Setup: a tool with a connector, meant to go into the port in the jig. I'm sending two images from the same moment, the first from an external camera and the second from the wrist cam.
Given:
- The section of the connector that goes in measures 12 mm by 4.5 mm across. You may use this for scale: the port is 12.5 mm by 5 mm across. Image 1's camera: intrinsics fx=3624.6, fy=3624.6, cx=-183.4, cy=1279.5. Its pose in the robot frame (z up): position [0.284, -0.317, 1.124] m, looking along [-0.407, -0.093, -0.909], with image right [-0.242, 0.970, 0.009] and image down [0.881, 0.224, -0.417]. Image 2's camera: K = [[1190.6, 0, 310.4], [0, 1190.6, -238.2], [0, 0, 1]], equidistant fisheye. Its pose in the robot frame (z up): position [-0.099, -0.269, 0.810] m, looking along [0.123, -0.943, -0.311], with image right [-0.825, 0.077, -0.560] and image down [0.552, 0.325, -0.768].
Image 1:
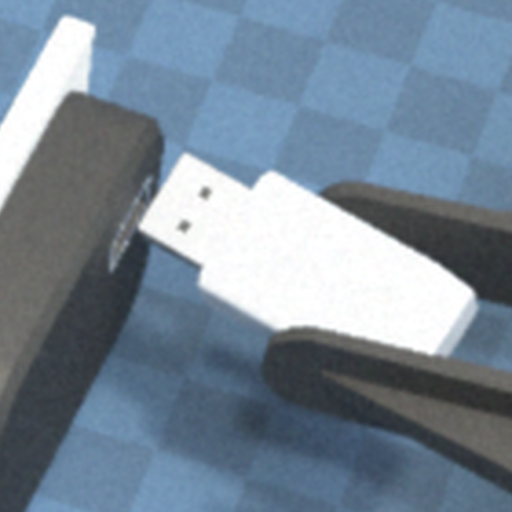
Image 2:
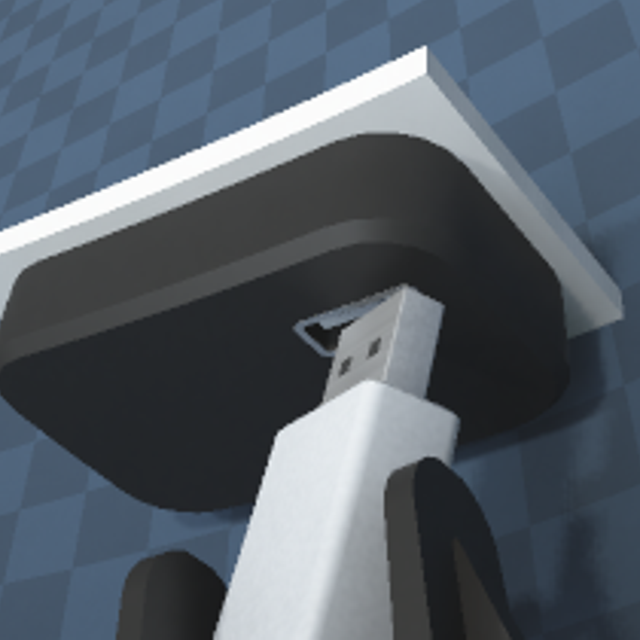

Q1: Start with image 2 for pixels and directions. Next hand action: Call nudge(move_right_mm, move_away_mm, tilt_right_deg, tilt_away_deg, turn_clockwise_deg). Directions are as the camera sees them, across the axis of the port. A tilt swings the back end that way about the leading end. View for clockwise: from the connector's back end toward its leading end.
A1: nudge(-2.5, 4.5, 9, -7, 25)
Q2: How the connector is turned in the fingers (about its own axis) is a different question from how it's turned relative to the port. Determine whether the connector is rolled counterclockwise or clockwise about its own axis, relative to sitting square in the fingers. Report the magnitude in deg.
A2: counterclockwise, 26°
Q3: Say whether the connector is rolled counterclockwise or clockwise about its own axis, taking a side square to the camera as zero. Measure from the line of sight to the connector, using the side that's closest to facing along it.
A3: clockwise
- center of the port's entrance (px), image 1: x=130, y=224
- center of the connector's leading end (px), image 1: x=162, y=195
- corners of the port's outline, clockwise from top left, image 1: x=148, y=179, x=145, y=204, x=111, y=268, x=114, y=244
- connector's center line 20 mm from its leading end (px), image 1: x=284, y=264
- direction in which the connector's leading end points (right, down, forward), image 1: [-0.81, -0.54, 0.23]
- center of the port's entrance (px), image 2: x=366, y=322
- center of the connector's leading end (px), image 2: x=392, y=317
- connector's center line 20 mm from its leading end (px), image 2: x=346, y=501
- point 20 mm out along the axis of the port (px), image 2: x=356, y=490
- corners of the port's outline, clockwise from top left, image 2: x=300, y=327, x=407, y=289, x=433, y=316, x=328, y=352
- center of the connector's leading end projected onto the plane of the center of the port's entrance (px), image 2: x=392, y=295
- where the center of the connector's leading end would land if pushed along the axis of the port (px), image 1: x=144, y=189
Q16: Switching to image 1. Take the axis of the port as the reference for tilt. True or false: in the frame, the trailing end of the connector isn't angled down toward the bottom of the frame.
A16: False
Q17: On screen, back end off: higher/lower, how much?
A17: Lower, 9°
